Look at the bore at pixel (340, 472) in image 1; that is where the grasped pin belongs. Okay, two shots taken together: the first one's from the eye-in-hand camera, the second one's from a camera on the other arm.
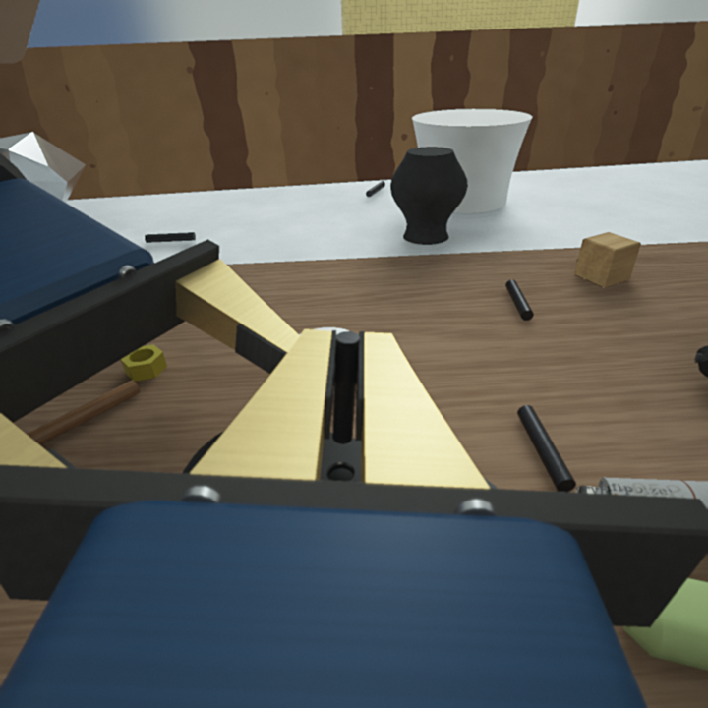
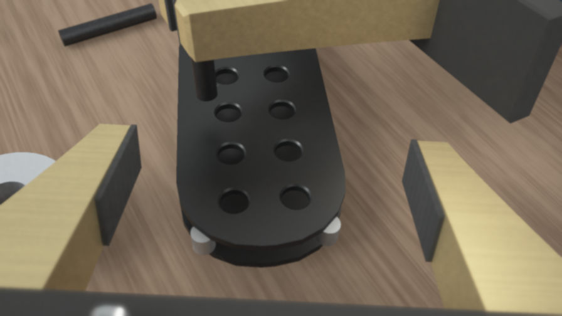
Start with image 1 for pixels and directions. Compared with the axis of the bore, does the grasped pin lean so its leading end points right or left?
Left
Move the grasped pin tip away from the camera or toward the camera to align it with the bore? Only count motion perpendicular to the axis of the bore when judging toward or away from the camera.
Toward
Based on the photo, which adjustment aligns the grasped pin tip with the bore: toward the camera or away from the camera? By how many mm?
4.9 mm toward
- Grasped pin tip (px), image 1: [342, 437]
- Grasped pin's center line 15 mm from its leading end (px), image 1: [345, 389]
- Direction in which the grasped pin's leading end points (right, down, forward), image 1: [-0.05, 0.83, 0.55]
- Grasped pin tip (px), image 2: [206, 94]
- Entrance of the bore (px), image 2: [228, 111]
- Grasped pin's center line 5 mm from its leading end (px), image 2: [204, 77]
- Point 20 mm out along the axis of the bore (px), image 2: [225, 48]
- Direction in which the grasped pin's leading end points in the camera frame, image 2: [0.00, 0.69, 0.72]
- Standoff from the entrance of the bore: 7.4 mm
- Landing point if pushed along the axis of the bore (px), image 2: [208, 116]
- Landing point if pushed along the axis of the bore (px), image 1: [343, 457]
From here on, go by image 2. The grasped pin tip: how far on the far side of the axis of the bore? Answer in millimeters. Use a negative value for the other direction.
-1.1
